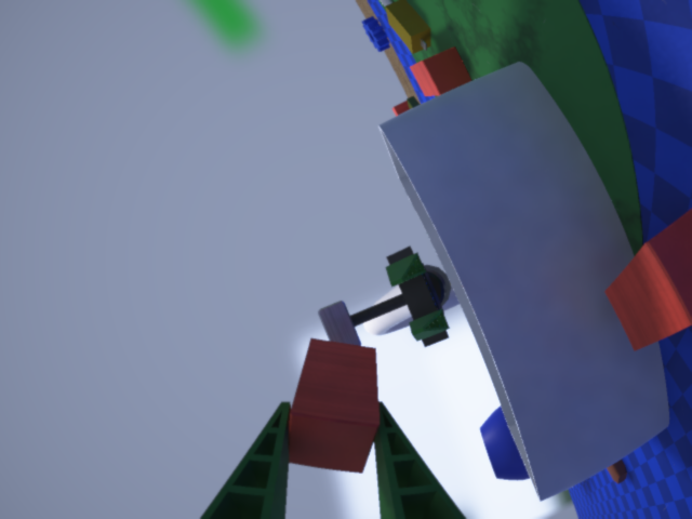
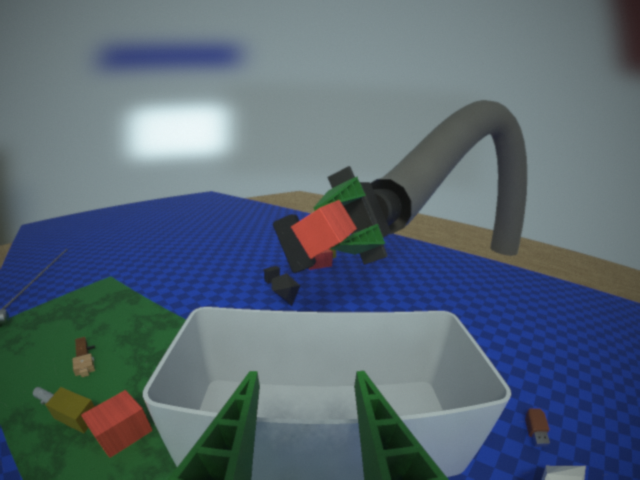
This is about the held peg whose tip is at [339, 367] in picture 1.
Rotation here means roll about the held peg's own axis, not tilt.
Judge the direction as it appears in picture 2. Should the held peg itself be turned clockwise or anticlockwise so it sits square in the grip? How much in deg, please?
clockwise, 7°
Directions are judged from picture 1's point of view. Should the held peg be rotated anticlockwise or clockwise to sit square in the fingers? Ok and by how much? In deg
anticlockwise, 7°
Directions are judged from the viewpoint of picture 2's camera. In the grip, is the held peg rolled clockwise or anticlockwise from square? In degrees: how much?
anticlockwise, 7°
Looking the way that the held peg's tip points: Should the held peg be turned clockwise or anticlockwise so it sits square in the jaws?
anticlockwise
